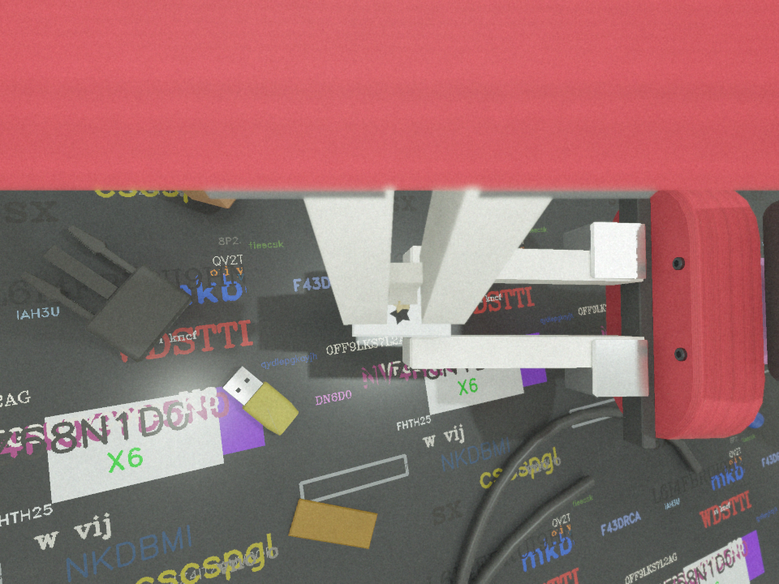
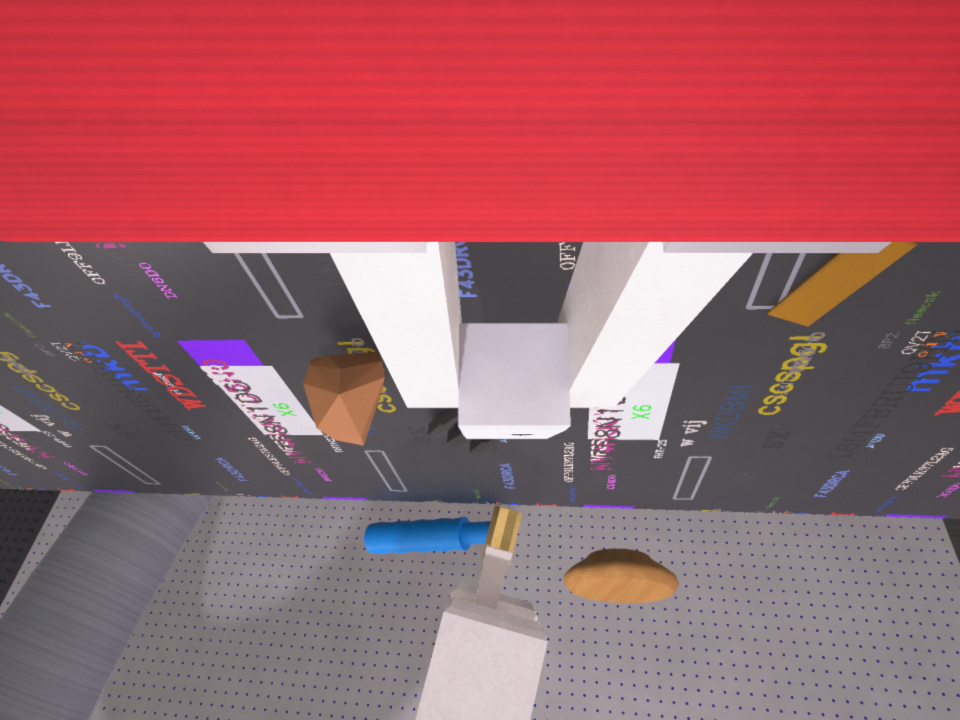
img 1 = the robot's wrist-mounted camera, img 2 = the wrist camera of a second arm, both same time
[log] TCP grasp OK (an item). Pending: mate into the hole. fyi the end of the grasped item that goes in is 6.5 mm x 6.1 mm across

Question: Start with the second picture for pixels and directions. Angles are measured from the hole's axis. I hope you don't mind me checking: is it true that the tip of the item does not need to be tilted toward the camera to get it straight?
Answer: No
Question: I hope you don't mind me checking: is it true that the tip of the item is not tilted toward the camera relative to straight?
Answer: Yes
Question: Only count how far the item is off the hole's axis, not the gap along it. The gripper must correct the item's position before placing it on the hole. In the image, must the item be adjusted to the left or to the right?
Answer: To the right
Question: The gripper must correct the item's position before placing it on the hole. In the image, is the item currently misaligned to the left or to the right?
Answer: To the left
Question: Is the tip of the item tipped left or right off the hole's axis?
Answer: right
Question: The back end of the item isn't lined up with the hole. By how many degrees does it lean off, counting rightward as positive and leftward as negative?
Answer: -15°
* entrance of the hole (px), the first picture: (400, 313)
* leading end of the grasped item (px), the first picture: (400, 303)
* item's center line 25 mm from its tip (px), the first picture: (404, 277)
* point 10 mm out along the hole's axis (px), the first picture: (400, 313)
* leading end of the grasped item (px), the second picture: (508, 509)
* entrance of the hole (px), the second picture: (521, 434)
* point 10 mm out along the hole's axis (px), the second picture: (522, 479)
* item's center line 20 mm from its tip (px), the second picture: (486, 601)
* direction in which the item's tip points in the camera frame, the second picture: [0.26, -0.94, 0.21]
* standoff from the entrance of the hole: 16.4 mm
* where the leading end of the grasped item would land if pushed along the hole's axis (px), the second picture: (508, 434)
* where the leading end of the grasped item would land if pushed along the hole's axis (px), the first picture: (400, 305)
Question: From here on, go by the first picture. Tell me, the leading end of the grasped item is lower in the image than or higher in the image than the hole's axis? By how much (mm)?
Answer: higher, 3.1 mm
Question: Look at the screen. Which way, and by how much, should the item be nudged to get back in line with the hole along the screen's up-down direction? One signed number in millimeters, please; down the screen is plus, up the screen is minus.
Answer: +3.1 mm
